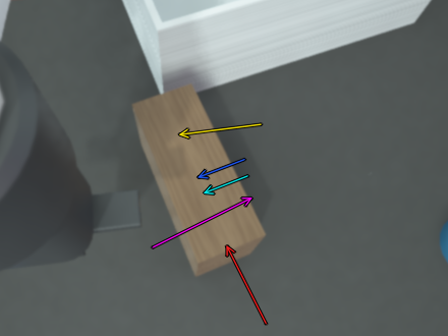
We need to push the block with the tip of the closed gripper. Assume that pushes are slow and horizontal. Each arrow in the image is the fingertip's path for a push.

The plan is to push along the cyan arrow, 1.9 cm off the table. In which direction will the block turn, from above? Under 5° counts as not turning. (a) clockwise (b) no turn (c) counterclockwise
a
